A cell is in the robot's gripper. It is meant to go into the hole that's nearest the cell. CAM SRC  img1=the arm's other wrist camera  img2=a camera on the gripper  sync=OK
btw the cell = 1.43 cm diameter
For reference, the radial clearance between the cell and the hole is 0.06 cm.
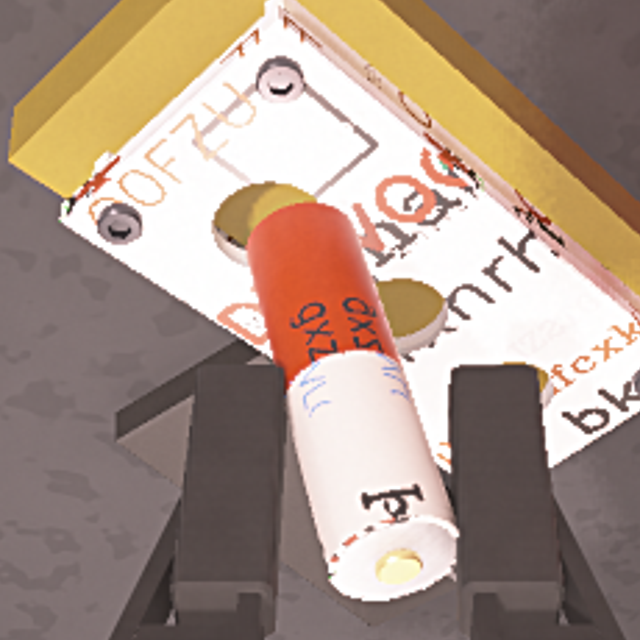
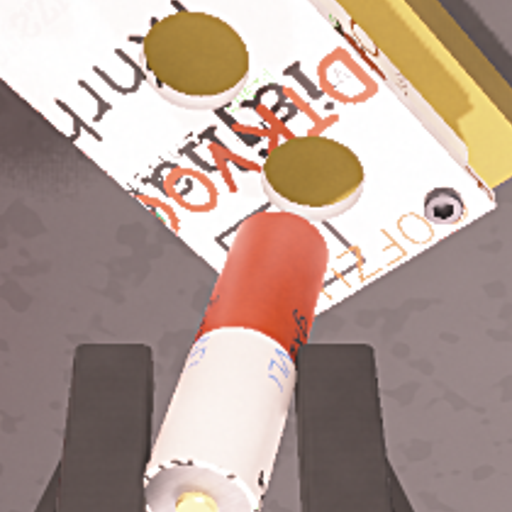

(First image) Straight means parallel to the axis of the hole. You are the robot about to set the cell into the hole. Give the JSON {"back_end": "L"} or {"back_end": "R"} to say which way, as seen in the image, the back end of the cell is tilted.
{"back_end": "R"}
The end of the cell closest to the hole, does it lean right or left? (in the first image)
It leans left.
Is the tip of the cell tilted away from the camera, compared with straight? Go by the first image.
No
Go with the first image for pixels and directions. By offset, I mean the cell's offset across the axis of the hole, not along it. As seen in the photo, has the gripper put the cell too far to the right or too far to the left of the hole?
It has put it too far to the right.
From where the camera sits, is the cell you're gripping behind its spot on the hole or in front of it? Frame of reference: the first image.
In front
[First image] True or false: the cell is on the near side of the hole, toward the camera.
True
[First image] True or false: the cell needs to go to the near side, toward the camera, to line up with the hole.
False
